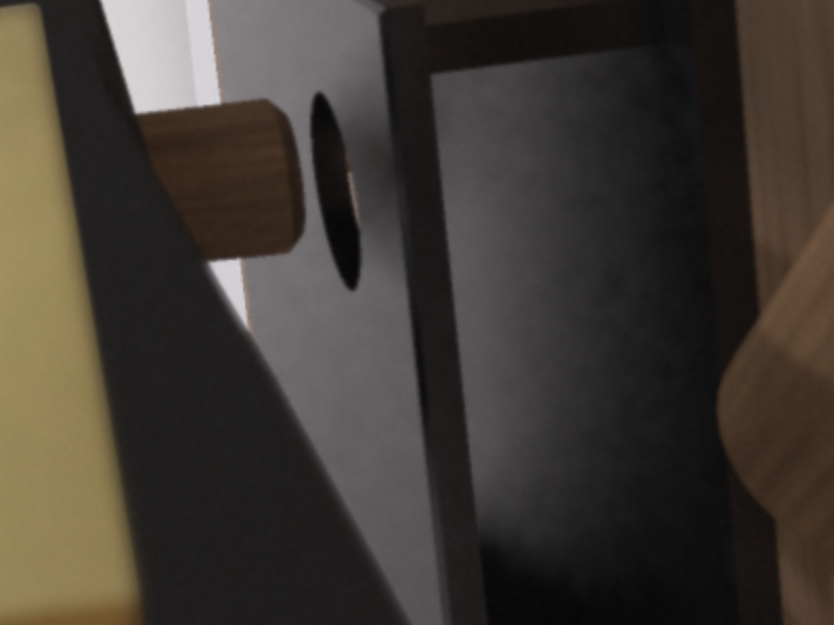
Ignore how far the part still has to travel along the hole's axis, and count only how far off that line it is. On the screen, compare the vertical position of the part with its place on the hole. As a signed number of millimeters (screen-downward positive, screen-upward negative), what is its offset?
-2 mm
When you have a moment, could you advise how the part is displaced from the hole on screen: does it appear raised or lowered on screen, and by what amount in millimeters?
Raised, 2 mm
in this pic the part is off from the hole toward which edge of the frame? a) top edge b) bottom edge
a
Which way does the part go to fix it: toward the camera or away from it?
Toward the camera, 2 mm.
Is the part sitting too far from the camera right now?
Yes
